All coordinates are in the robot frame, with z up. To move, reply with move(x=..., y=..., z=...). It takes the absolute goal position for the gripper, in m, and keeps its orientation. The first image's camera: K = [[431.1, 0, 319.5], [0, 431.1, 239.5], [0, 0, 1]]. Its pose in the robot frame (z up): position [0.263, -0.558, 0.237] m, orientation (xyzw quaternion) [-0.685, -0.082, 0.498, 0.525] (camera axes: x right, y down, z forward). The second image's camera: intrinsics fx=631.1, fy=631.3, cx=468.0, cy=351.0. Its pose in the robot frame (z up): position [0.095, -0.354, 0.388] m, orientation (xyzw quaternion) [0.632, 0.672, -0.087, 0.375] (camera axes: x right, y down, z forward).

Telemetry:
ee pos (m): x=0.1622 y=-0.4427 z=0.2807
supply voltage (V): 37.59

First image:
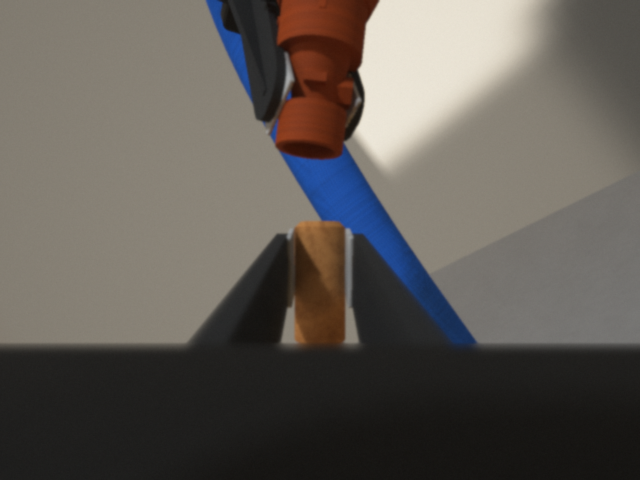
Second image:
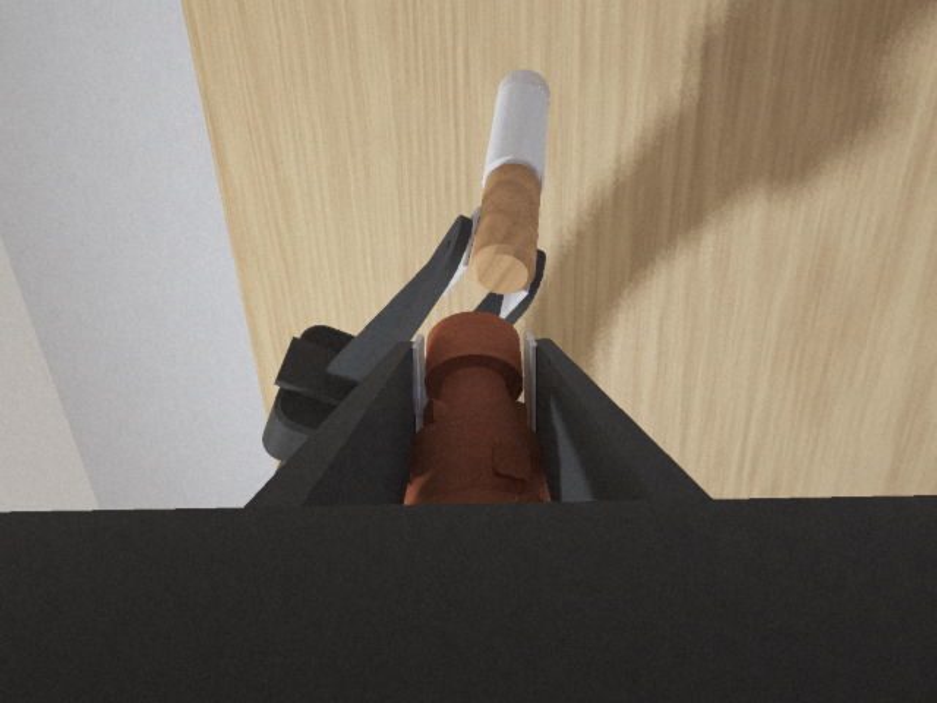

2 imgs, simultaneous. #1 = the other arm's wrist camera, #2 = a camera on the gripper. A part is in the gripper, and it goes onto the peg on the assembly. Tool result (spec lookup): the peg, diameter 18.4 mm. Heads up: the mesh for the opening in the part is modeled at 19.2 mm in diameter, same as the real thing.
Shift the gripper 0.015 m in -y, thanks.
move(x=0.1622, y=-0.4577, z=0.2807)
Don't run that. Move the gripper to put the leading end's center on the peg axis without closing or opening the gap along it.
move(x=0.1609, y=-0.4374, z=0.2785)
